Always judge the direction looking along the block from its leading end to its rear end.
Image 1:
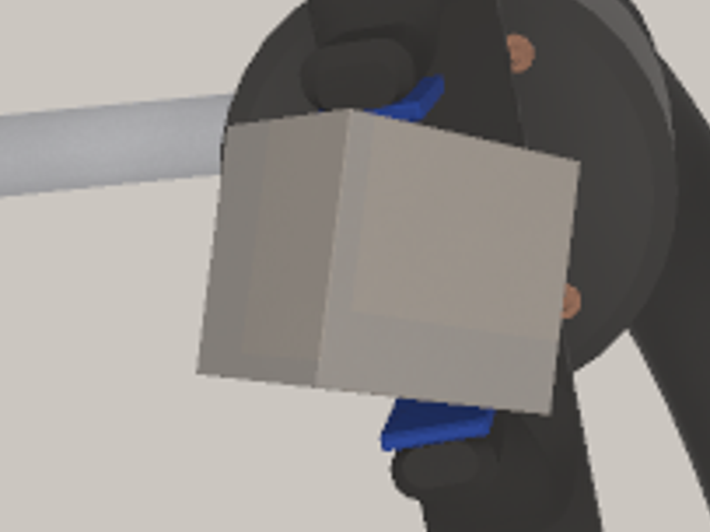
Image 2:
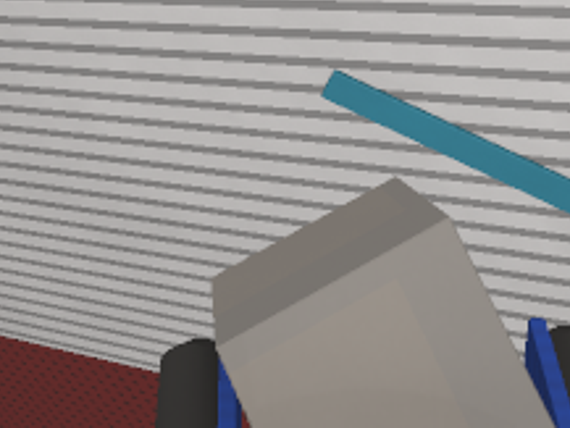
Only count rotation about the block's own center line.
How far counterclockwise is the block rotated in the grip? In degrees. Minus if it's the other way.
-24

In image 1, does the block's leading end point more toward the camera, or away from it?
Toward
